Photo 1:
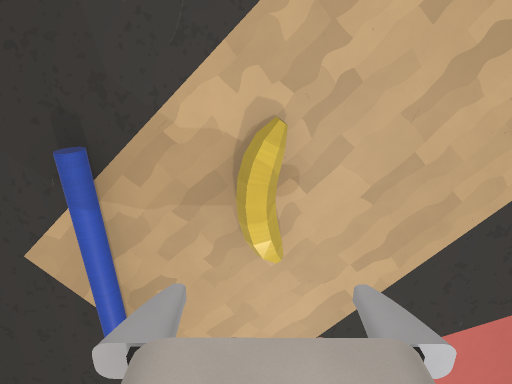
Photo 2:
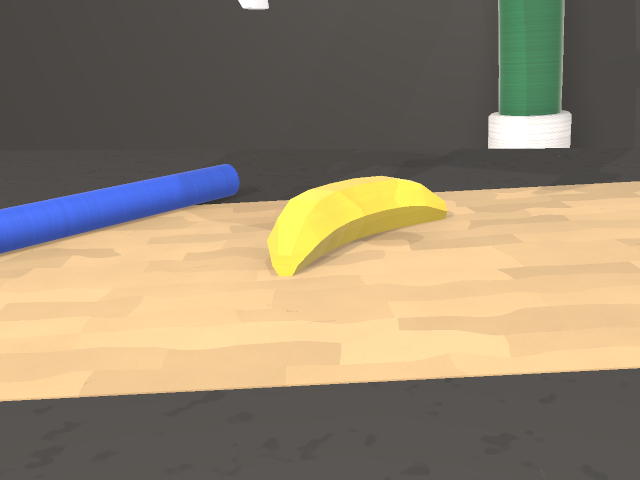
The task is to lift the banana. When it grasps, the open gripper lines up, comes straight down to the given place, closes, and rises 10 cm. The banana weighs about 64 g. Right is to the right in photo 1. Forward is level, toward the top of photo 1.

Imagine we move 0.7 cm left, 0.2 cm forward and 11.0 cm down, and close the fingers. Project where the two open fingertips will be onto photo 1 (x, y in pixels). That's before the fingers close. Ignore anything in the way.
(201, 207) and (309, 208)

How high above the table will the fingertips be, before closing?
0.8 cm

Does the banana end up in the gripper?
Yes.

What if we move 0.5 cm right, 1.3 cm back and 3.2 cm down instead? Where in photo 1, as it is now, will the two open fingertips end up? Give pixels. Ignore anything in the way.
(203, 277) and (344, 278)

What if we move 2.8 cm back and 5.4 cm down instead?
(202, 276) and (328, 277)
